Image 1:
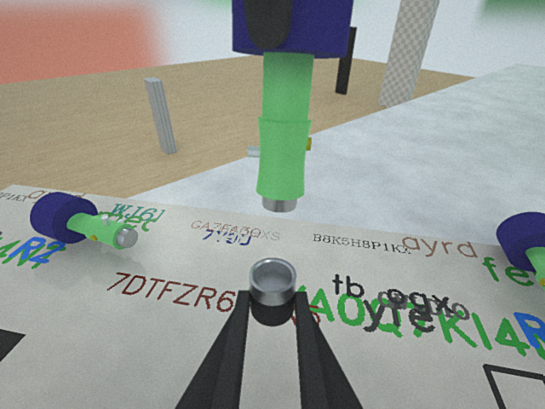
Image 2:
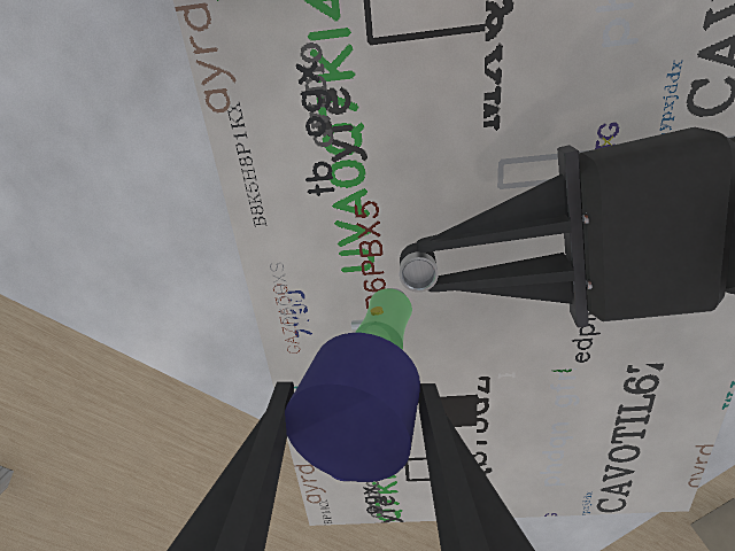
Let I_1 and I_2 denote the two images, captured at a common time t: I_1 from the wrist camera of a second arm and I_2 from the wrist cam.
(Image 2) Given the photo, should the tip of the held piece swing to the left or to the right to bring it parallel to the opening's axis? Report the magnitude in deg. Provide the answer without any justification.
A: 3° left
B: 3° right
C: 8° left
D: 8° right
C
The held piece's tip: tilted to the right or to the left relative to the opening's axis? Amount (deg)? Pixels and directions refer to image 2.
8° right
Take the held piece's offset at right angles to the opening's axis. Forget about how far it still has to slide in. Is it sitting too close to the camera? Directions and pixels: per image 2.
No
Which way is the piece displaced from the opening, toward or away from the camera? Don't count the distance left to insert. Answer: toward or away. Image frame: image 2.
away
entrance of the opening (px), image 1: (272, 274)
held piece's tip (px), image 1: (279, 205)
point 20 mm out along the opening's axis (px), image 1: (273, 238)
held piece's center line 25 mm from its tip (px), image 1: (282, 147)
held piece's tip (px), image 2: (392, 300)
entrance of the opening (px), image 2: (418, 275)
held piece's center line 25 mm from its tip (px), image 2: (383, 328)
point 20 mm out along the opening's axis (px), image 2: (419, 292)
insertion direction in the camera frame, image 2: [0.09, -0.43, 0.90]
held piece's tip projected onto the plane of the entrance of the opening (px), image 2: (394, 276)
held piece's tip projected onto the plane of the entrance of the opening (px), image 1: (277, 254)
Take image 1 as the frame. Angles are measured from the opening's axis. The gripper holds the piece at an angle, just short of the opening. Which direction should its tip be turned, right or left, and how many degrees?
Right, 2 degrees
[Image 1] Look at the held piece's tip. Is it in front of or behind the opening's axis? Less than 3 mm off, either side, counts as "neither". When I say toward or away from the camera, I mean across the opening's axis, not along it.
behind
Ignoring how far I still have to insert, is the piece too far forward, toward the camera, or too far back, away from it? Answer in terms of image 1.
It's too far back.
